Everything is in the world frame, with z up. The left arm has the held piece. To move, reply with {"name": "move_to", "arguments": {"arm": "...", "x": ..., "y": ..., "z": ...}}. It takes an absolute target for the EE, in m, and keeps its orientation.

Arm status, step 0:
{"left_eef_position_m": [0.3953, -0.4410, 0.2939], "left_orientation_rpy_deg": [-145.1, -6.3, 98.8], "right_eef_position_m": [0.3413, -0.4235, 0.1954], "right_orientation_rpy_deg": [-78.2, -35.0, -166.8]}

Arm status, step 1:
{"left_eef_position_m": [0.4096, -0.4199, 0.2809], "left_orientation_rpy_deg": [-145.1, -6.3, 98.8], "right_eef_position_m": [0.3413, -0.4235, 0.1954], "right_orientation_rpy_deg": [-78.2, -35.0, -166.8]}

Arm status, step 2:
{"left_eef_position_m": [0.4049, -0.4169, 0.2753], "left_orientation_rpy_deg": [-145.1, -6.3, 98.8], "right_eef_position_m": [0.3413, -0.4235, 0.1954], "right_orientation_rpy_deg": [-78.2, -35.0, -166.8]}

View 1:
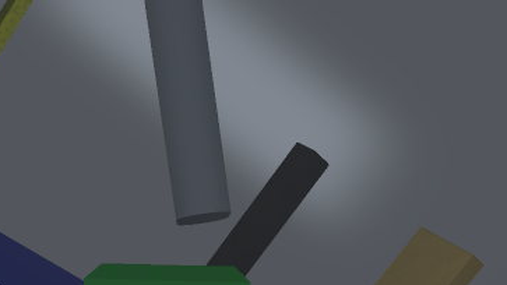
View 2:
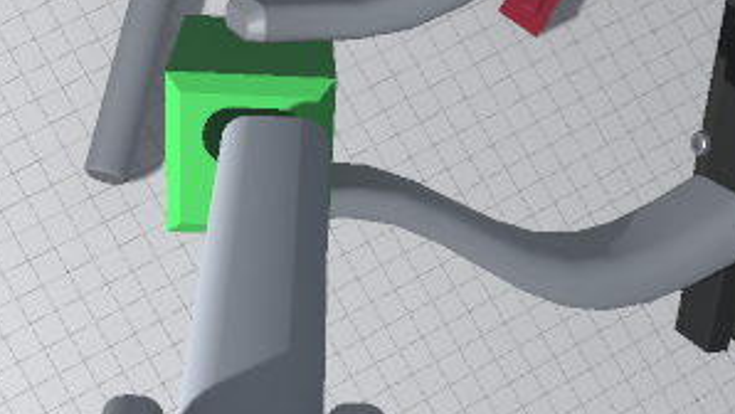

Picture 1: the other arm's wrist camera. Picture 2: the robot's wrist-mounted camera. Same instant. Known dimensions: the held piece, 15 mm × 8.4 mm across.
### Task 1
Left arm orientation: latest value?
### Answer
[-145.1, -6.3, 98.8]
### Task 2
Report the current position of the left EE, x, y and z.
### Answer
[0.4049, -0.4169, 0.2753]
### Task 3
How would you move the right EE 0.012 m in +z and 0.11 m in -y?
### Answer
{"name": "move_to", "arguments": {"arm": "right", "x": 0.3413, "y": -0.5335, "z": 0.2074}}
